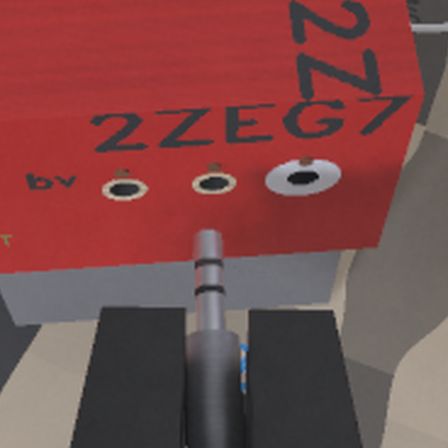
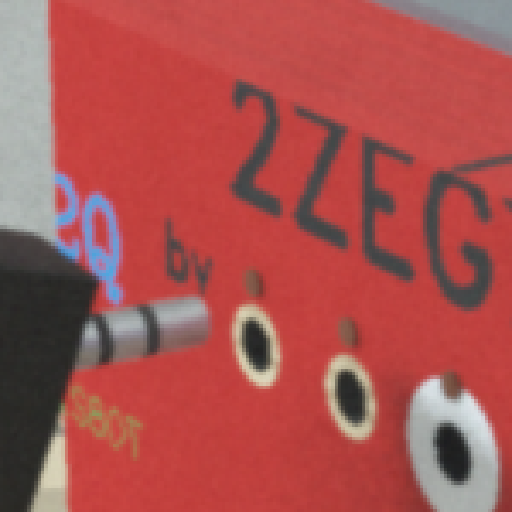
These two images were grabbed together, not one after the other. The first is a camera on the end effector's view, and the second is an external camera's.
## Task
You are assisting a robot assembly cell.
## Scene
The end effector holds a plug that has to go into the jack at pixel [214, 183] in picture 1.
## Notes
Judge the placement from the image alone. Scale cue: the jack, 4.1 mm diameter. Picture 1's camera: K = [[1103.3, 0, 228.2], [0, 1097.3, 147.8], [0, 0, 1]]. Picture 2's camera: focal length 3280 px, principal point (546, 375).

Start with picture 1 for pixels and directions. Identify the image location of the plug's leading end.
(207, 232)
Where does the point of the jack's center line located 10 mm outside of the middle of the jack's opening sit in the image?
(219, 251)
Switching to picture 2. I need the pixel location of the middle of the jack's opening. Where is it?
(351, 397)
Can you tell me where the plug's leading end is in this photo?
(203, 319)
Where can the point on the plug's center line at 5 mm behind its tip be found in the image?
(137, 331)
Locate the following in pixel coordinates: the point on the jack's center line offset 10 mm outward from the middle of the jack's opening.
(228, 429)
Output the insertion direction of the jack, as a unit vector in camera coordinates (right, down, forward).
[0.79, -0.21, 0.57]
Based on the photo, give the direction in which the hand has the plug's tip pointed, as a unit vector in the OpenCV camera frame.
[0.81, -0.18, 0.56]
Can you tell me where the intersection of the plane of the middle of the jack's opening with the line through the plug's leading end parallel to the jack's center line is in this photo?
(337, 287)
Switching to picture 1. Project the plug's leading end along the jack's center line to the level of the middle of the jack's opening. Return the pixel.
(201, 156)
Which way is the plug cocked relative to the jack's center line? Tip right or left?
Right
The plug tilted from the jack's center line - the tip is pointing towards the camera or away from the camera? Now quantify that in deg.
Away, 2 deg
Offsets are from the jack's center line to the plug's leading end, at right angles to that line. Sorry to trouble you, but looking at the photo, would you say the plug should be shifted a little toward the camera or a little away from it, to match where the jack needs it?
away
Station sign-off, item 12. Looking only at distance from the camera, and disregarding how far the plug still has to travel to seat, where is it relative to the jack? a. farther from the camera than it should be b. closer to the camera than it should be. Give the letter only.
b
